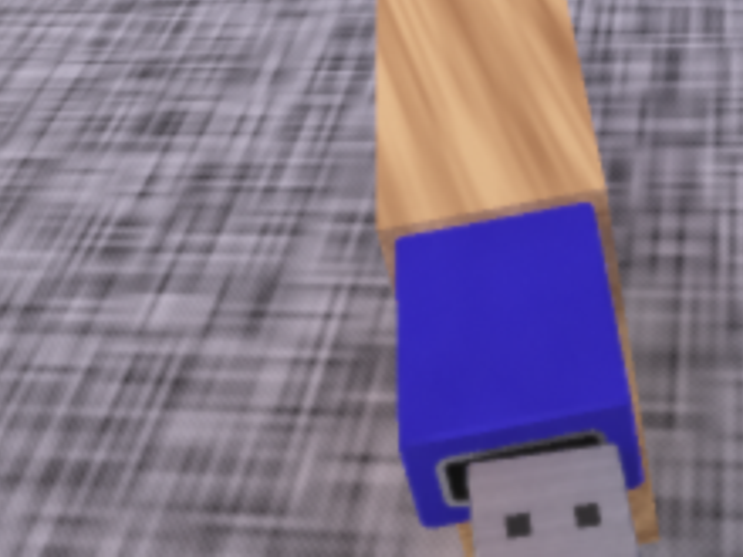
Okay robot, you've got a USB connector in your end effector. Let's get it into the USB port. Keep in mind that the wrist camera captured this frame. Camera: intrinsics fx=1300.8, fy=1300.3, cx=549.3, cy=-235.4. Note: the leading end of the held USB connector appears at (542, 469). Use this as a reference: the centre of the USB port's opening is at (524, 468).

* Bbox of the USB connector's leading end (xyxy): [467, 441, 616, 498]
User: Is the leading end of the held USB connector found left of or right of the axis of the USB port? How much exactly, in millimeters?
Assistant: Right, 1 mm
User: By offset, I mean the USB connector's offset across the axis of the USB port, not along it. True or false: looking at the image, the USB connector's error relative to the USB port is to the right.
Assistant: True
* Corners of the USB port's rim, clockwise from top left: (442, 463), (597, 433), (604, 473), (453, 503)
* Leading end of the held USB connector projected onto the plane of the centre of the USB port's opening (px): (540, 451)
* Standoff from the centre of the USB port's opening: 2 mm
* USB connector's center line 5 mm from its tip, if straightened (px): (550, 530)
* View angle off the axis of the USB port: 55.5°
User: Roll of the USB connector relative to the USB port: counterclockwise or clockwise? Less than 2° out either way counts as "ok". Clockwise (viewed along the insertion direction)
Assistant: Clockwise
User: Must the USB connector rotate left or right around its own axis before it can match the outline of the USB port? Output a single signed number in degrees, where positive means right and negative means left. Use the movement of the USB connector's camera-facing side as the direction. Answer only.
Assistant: -7.4
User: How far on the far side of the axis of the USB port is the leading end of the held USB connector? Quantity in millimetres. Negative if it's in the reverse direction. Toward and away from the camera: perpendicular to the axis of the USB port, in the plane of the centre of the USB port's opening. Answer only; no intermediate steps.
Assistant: -2
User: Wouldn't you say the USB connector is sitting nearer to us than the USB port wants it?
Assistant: Yes
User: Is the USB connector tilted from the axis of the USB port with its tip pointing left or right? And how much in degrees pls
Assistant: Left, 1.6°
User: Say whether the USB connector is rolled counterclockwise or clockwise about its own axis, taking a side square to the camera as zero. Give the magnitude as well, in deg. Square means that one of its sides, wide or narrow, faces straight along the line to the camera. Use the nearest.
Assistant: Clockwise, 5.1°
